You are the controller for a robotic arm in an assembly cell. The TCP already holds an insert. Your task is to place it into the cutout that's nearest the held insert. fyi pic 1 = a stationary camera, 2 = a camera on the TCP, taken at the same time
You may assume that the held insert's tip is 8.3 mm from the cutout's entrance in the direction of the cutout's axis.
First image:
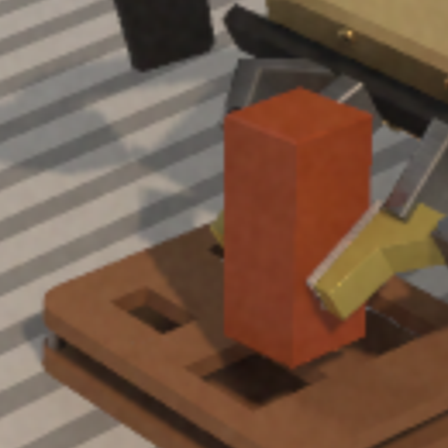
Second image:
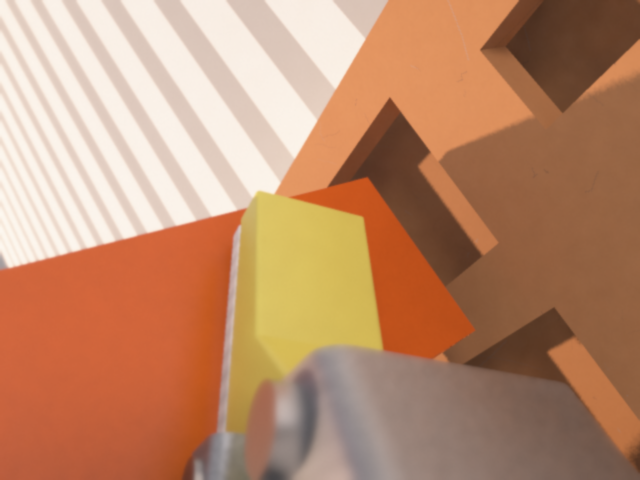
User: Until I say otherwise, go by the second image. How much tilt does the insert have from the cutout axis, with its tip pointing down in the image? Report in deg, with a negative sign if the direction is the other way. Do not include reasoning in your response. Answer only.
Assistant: +1
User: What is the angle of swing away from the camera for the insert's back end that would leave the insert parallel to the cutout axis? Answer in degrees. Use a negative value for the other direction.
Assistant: +5
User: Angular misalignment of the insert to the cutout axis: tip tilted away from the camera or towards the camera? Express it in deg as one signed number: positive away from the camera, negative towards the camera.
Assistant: +5
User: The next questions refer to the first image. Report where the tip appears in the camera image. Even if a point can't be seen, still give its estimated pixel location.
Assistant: (293, 338)
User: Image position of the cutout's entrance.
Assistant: (255, 372)
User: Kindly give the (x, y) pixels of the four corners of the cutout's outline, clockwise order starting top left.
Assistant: (182, 367), (258, 333), (329, 376), (253, 411)
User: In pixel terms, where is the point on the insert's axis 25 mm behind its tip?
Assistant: (295, 243)
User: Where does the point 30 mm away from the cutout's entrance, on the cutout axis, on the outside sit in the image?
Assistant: (263, 264)
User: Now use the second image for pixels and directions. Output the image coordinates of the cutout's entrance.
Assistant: (394, 218)
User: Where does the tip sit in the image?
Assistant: (373, 293)
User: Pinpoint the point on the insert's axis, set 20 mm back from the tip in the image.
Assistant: (263, 343)
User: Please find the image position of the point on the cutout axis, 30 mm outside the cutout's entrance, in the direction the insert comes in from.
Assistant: (222, 281)
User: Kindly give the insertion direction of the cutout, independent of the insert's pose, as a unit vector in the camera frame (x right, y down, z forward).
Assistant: [0.76, -0.27, 0.59]
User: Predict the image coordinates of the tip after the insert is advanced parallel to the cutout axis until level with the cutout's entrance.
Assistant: (412, 275)
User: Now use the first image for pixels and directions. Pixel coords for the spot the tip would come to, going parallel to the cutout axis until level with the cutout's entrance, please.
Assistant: (291, 367)
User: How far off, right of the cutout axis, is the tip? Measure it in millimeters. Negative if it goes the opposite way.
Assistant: +8
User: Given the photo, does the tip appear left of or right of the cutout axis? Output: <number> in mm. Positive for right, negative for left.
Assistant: +8
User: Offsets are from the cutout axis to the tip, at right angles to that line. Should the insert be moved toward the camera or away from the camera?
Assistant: toward the camera
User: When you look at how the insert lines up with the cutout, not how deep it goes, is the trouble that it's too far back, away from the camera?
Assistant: Yes
